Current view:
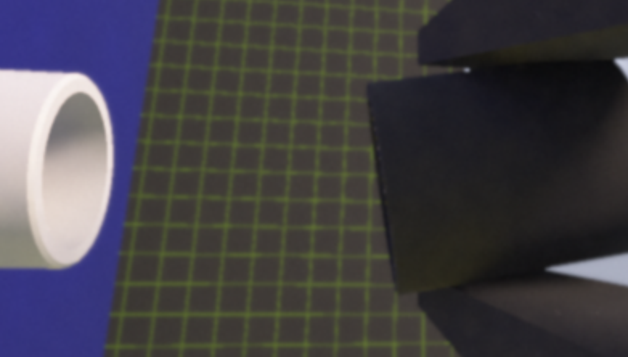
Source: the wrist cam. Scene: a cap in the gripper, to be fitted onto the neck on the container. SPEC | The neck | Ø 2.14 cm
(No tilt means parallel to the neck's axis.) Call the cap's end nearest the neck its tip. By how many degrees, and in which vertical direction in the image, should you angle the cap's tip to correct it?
10° up
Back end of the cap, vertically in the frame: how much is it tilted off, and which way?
10°, up
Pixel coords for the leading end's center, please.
[380, 188]
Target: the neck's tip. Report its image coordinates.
[78, 170]
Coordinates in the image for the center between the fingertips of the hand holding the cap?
[454, 166]
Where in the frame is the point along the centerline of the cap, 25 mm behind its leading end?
[579, 157]
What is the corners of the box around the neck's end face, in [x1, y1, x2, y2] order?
[34, 78, 112, 263]
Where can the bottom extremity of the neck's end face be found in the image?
[71, 263]
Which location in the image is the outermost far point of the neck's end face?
[111, 171]
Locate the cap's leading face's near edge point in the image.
[384, 189]
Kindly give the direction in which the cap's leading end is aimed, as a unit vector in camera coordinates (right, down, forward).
[-0.98, 0.14, -0.16]
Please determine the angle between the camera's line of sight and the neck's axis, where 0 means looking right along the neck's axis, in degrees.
69 degrees
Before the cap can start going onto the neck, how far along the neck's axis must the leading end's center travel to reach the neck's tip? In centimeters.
3.36 cm
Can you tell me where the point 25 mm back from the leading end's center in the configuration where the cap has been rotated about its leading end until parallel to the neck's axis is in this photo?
[581, 193]
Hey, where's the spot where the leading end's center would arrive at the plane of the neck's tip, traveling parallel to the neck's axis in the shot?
[77, 179]
